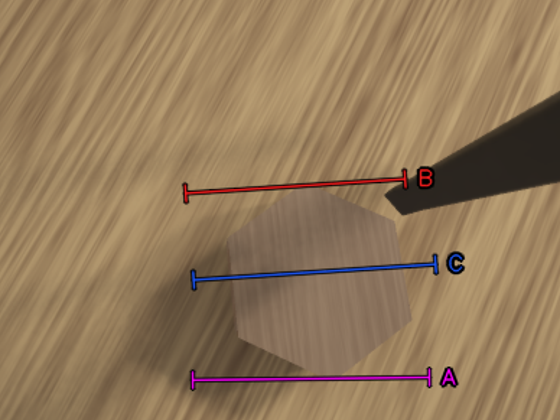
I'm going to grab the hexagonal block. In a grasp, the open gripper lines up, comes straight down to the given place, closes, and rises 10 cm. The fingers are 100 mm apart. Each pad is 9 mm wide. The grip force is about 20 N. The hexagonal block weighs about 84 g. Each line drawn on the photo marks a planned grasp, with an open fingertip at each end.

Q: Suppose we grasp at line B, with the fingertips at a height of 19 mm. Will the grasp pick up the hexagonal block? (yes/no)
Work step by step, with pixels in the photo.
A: Open fingertips: [185, 193] and [405, 179]
Way in: clear.
The fingers overlap it by 15 mm from their tips.
They meet a corner or a slope.
That's too steep for friction to hold.
Answer: no
